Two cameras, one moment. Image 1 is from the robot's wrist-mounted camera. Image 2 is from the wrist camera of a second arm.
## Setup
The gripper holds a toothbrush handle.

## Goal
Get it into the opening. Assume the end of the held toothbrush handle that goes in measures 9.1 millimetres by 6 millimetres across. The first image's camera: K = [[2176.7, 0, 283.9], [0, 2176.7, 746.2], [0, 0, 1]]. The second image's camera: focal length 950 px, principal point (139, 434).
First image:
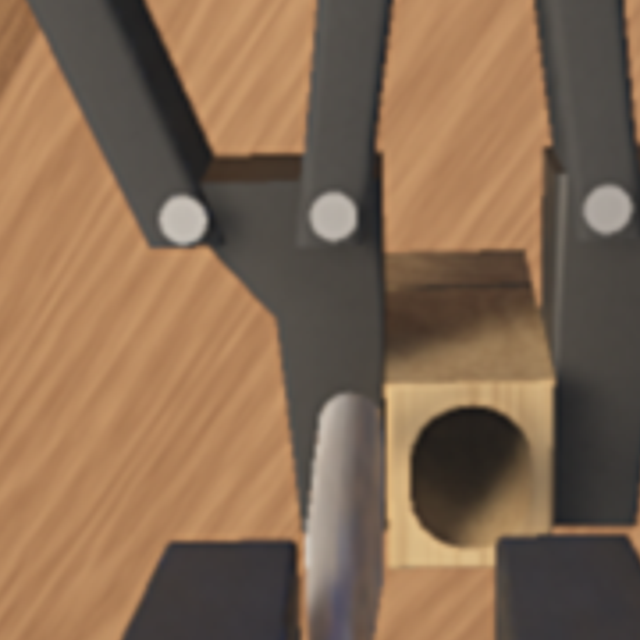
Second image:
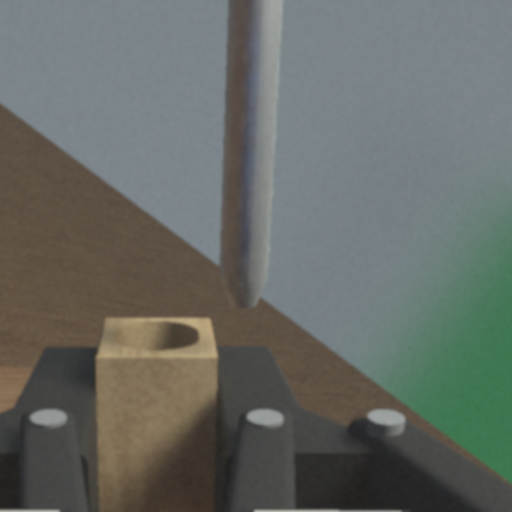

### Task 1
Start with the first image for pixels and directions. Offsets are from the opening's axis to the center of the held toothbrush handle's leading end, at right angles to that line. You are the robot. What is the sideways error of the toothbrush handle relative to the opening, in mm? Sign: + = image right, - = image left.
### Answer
-12 mm

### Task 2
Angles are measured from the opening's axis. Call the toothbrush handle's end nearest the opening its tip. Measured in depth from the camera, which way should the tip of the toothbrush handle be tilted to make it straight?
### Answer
Toward the camera

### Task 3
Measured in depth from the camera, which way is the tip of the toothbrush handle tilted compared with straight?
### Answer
Away from the camera

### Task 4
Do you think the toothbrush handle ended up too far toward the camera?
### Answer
Yes

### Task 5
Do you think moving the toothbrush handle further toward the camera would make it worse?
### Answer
Yes

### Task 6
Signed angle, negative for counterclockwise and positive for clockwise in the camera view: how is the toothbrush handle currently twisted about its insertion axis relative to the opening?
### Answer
-6°

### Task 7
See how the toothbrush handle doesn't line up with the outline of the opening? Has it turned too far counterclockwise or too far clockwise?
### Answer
counterclockwise

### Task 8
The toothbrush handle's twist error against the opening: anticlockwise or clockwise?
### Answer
The twist error is anticlockwise.
